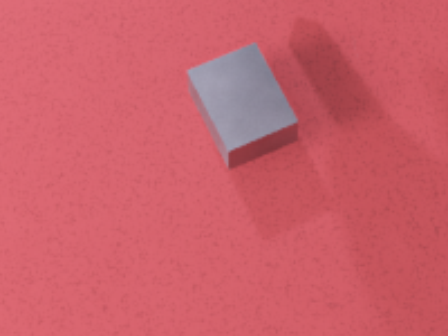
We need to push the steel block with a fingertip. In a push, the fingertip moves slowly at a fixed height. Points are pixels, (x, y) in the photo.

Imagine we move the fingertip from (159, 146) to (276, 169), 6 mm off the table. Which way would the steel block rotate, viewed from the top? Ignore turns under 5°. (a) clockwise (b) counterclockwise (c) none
b

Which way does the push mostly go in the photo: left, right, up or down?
right
